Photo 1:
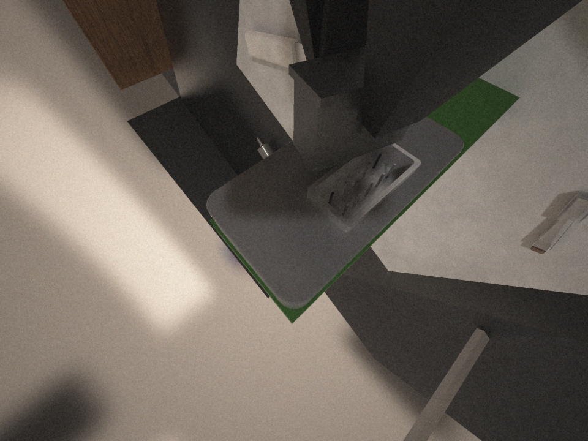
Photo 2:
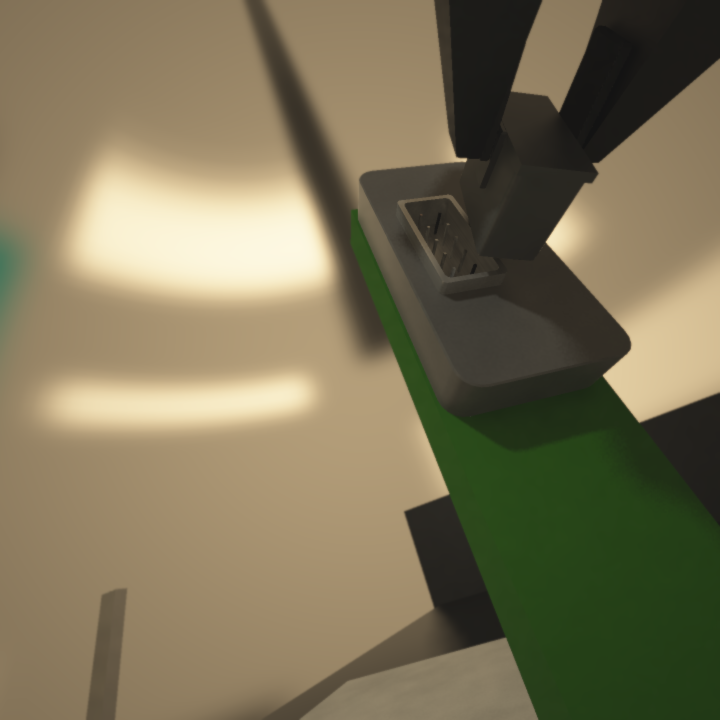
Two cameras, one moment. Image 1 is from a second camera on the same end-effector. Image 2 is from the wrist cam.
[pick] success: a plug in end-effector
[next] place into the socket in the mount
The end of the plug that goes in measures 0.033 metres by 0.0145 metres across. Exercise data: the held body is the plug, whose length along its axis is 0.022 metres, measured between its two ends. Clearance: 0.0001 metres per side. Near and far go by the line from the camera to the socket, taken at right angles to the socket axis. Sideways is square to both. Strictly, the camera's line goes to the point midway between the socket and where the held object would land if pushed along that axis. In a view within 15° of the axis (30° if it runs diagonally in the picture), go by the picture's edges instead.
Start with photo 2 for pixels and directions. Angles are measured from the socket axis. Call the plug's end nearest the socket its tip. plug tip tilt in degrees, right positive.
-4
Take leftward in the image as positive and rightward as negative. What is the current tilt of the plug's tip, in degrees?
4°
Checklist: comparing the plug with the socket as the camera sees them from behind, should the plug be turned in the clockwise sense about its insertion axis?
No
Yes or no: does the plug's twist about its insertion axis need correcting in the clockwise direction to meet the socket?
No
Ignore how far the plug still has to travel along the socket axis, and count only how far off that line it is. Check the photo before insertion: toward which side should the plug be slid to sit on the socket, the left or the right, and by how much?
The left, 10 mm
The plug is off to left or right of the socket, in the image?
Right
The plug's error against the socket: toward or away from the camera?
Away
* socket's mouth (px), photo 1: (366, 174)
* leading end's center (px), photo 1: (348, 141)
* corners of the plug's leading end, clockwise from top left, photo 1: (291, 142), (376, 115), (404, 140), (313, 173)
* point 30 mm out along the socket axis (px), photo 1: (414, 77)
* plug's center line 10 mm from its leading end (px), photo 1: (356, 112)
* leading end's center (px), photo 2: (493, 217)
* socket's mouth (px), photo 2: (448, 233)
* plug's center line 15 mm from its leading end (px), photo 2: (520, 159)
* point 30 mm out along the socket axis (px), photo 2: (483, 105)
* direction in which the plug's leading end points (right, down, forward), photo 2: [-0.10, 0.54, 0.83]
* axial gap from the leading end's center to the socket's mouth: 0.5 cm
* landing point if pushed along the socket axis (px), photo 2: (487, 232)
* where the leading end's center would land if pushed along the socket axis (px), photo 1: (345, 152)
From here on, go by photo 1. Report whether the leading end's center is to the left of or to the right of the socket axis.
left
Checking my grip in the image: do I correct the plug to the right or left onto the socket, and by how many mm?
Right, 9 mm
